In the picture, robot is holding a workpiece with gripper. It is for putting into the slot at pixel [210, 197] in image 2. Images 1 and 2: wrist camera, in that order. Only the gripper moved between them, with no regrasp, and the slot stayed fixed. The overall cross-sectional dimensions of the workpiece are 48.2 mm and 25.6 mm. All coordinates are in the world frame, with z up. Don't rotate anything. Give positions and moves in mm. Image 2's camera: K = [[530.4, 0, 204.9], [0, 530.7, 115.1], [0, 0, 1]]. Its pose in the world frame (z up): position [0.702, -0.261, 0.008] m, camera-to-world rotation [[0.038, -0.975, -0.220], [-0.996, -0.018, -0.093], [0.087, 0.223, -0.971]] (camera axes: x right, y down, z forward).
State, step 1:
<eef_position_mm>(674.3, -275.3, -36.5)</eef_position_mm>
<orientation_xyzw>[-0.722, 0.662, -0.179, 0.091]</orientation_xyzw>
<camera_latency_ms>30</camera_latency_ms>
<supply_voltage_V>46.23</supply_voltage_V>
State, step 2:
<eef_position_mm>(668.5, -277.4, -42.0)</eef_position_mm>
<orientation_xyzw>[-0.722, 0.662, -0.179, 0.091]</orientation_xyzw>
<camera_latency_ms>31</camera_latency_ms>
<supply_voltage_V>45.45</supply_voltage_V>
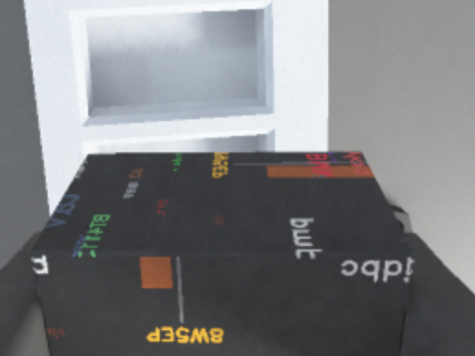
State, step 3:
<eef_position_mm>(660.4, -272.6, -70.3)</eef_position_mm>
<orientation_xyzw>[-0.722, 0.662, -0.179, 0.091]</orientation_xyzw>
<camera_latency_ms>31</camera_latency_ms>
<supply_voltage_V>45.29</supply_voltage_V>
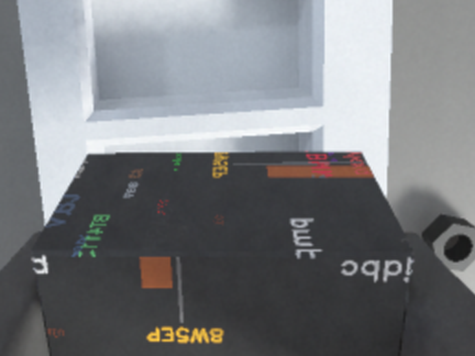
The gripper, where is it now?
(660.4, -272.6, -70.3)
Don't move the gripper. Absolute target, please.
(660.4, -272.6, -70.3)
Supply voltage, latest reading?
45.29 V
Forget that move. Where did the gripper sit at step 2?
(668.5, -277.4, -42.0)
